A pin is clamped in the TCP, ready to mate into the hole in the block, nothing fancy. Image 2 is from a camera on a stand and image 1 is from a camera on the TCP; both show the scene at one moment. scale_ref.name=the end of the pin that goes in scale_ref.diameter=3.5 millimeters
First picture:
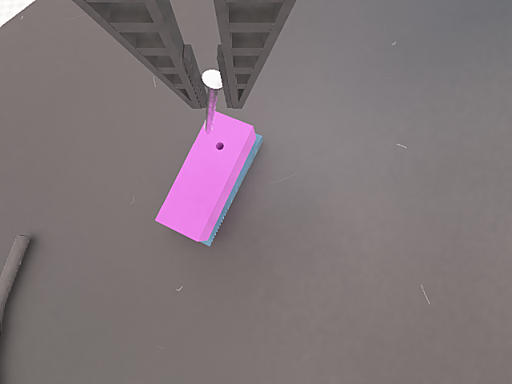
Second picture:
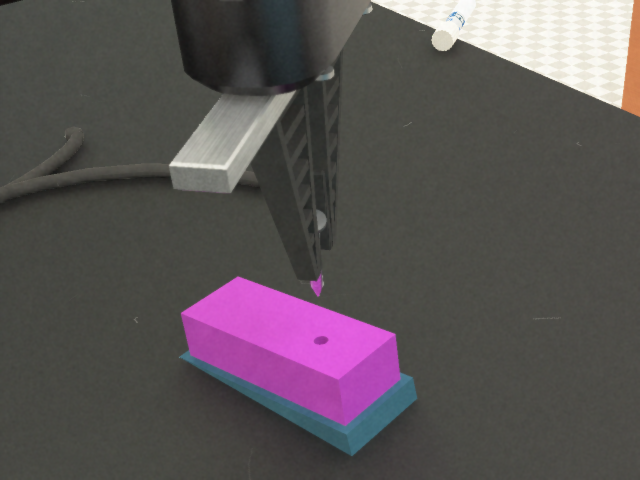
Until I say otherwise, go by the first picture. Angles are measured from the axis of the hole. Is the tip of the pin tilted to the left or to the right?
The tip is tilted to the left.
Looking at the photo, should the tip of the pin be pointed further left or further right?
It should be pointed further right.
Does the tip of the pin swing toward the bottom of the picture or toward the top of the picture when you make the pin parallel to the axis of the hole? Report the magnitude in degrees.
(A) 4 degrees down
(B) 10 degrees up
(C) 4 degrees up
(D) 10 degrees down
B
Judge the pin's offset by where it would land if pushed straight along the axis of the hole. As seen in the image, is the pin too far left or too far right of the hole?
Too far left
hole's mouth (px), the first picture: (219, 145)
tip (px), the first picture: (207, 134)
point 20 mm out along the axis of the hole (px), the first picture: (207, 129)
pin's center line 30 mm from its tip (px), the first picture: (213, 84)
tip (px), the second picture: (318, 295)
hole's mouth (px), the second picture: (321, 340)
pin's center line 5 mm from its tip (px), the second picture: (317, 284)
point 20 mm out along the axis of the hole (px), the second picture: (311, 279)
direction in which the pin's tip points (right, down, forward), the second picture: [0.05, 0.63, 0.78]
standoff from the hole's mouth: 13.6 mm
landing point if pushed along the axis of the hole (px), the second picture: (324, 336)
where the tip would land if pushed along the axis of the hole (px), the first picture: (215, 145)
